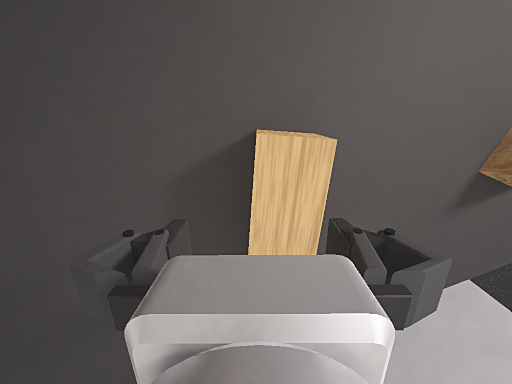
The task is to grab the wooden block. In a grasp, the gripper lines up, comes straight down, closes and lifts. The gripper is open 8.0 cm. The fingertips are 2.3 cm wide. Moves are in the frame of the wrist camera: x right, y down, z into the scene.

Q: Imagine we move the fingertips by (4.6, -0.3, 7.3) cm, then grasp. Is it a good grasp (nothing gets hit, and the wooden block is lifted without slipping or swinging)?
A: No

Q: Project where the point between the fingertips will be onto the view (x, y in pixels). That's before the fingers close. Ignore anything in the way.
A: (308, 217)
